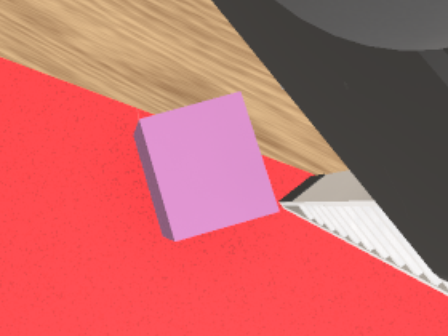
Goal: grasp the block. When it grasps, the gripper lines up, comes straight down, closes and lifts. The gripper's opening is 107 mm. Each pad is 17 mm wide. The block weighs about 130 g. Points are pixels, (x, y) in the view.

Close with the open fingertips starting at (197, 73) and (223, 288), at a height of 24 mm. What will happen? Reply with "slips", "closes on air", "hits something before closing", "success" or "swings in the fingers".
success
